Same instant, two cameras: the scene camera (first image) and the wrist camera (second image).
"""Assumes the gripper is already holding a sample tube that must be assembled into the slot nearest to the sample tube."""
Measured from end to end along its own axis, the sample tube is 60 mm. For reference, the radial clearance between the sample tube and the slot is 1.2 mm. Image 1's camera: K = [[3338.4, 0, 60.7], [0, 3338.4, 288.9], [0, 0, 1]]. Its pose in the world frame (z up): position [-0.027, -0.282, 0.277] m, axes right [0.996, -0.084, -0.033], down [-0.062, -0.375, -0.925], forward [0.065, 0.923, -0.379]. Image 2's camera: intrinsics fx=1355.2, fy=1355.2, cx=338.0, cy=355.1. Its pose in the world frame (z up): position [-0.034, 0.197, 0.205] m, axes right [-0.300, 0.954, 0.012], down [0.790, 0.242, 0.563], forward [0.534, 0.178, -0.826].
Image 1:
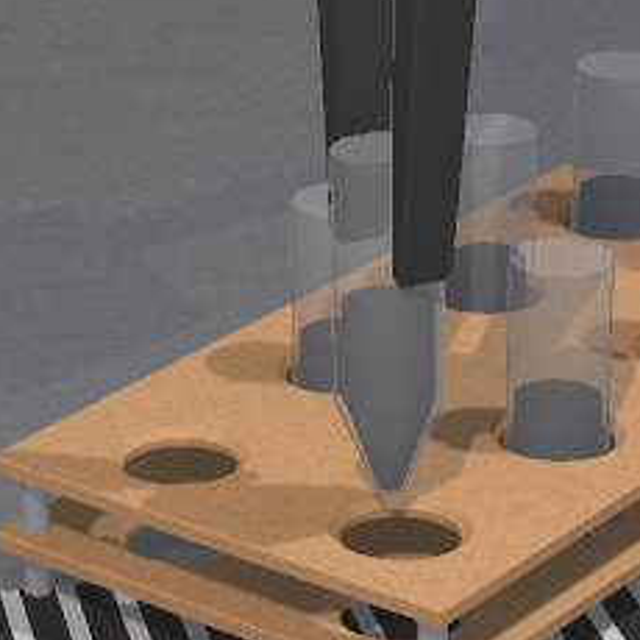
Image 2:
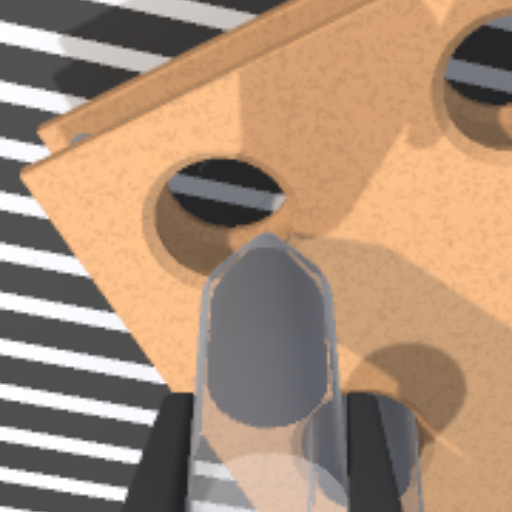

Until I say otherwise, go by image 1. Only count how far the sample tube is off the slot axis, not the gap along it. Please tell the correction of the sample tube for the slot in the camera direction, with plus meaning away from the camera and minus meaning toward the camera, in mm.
-7 mm
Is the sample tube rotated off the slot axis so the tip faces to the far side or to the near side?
near side
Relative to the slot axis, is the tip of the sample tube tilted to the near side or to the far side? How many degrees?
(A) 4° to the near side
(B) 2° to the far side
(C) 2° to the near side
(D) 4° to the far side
C
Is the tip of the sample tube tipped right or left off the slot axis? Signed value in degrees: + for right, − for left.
+1
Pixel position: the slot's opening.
(400, 527)
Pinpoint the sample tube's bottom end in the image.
(390, 490)
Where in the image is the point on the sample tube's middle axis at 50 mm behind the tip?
(386, 209)
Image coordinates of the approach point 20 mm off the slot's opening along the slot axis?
(401, 418)
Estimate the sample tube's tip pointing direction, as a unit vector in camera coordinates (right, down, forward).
[0.05, 0.94, 0.35]
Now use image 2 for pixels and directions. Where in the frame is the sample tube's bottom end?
(266, 246)
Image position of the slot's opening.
(222, 225)
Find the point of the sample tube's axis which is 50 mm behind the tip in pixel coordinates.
(268, 458)
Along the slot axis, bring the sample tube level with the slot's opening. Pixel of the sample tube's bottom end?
(267, 233)
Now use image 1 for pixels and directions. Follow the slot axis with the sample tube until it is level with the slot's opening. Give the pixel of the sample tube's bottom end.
(390, 510)
